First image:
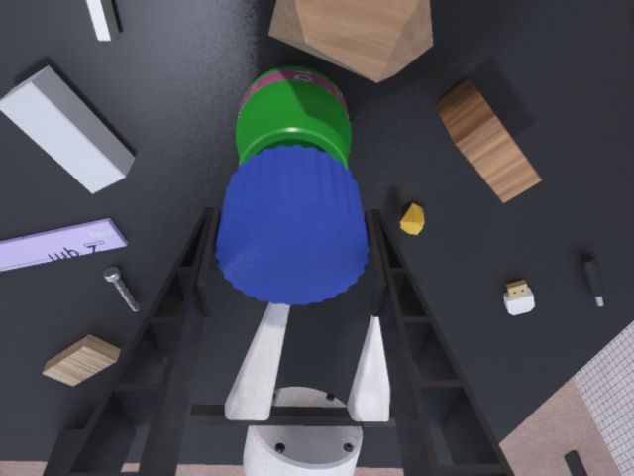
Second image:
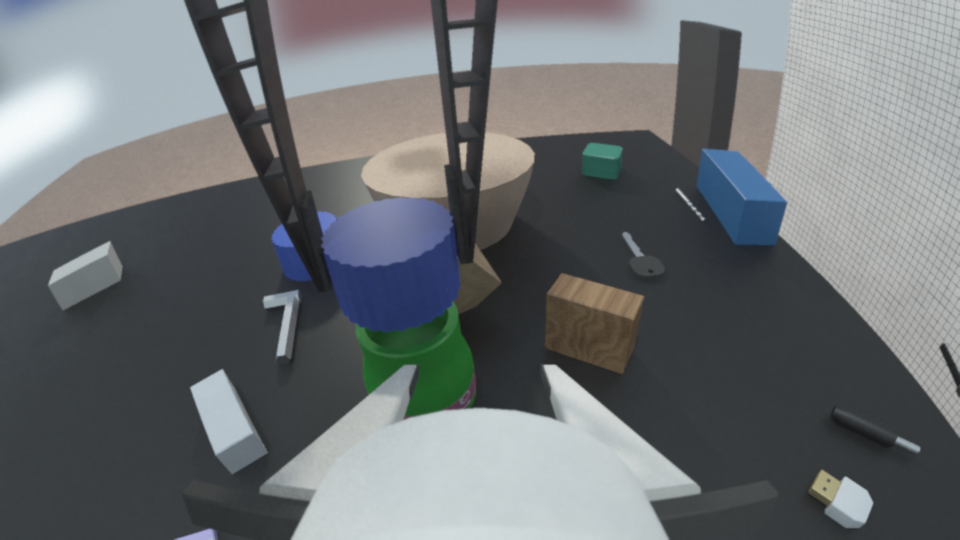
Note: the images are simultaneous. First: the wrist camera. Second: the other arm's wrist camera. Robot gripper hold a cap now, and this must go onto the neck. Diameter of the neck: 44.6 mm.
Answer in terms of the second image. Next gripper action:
It's lined up and straight, so push it straight on.
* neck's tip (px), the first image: [293, 179]
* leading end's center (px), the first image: [293, 203]
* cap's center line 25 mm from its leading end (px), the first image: [293, 250]
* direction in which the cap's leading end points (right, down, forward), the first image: [-0.04, -0.69, 0.73]
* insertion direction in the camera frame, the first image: [-0.03, -0.68, 0.73]
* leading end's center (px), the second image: [399, 289]
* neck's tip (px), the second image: [405, 318]
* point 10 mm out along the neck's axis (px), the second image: [401, 300]
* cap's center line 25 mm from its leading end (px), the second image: [388, 236]
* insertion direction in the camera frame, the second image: [0.07, 0.81, 0.58]
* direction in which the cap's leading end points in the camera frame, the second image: [0.07, 0.81, 0.58]
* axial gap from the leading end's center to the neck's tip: 0.0155 m
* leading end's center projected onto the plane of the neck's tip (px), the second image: [405, 318]
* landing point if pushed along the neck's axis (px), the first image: [293, 178]
